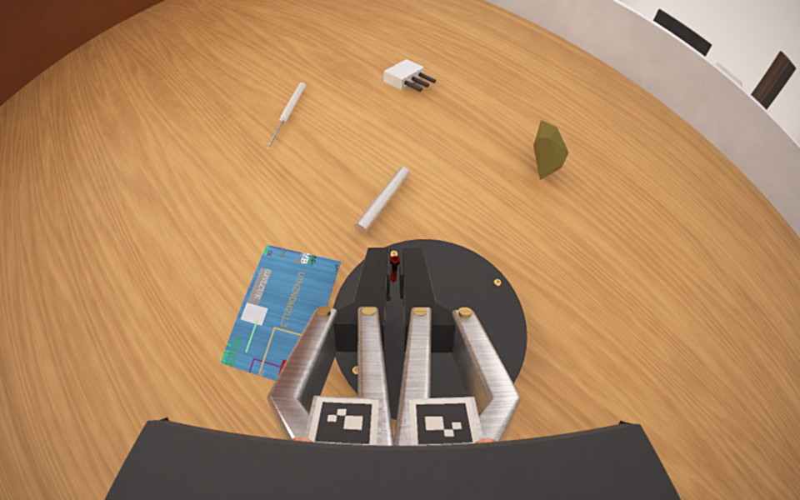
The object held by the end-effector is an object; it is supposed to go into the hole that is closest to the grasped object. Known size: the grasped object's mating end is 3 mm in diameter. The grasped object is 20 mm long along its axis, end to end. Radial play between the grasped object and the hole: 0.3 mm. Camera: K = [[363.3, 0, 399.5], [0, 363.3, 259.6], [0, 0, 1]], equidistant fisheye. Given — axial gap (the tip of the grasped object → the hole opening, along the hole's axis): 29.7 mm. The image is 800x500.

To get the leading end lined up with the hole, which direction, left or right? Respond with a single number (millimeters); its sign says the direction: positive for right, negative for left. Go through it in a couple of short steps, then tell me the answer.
Leading end at (393, 280), hole at (387, 298)
Gap along the axis ≈ 29.7 mm
Pushed straight in, it lands at (390, 302)
Its miss has a component of 2.8 px right
Scale that way ≈ 1.7 px/mm
Offset = 2.8 / 1.7 = 1.6 mm
Final answer: -1.6
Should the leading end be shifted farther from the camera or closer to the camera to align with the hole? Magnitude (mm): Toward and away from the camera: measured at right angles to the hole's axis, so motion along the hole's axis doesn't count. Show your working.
Leading end at (393, 280), hole at (387, 298)
Gap along the axis ≈ 29.7 mm
Pushed straight in, it lands at (390, 302)
Its miss has a component of 3.6 px closer to the camera
Scale that way ≈ 1.56 px/mm
Offset = 3.6 / 1.56 = 2.3 mm
Final answer: 2.3 mm farther
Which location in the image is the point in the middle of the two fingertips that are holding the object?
(395, 259)
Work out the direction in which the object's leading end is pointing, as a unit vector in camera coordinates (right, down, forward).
[-0.06, 0.54, 0.84]
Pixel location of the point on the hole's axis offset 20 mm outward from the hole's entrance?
(389, 283)
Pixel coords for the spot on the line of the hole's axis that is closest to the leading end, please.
(390, 275)
